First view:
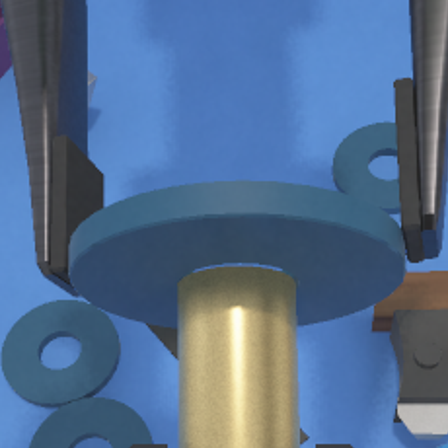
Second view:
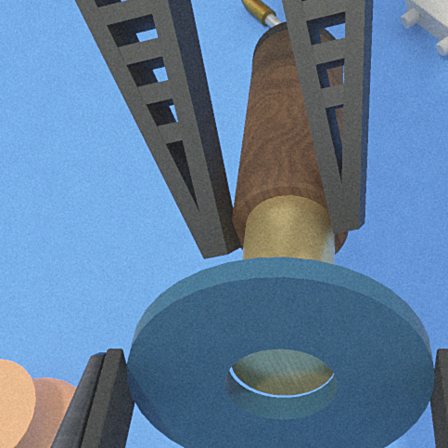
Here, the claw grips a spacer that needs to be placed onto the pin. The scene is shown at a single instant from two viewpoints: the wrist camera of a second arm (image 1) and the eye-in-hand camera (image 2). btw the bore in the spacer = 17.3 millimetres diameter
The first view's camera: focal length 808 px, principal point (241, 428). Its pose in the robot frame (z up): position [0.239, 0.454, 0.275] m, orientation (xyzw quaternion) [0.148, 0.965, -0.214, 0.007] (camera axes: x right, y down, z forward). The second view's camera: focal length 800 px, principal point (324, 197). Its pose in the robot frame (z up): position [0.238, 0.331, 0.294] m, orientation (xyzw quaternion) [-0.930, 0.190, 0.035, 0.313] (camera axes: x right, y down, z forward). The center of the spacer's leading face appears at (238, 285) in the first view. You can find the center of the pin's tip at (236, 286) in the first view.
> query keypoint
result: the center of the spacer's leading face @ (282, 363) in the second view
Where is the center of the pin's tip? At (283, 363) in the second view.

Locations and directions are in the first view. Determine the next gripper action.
It's lined up and straight, so guide it straight on.
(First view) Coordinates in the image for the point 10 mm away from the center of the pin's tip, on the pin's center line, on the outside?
(235, 220)
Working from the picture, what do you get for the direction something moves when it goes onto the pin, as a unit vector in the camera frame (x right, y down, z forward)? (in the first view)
[0.02, 0.99, -0.16]
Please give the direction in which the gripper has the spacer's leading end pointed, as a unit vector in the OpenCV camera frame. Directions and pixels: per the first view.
[0.02, 0.99, -0.16]
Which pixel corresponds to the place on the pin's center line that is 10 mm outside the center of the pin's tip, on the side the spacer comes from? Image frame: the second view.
(281, 416)
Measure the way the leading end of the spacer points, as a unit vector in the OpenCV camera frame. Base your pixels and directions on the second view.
[0.00, -0.63, 0.77]
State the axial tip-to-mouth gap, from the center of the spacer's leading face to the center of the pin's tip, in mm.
0
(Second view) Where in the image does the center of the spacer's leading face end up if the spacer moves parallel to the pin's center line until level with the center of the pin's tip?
(282, 362)
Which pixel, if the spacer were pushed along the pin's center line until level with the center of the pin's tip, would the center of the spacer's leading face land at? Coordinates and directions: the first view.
(238, 286)
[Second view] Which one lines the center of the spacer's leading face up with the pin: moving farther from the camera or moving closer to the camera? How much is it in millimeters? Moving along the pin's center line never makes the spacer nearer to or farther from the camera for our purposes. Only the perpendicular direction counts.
0 mm
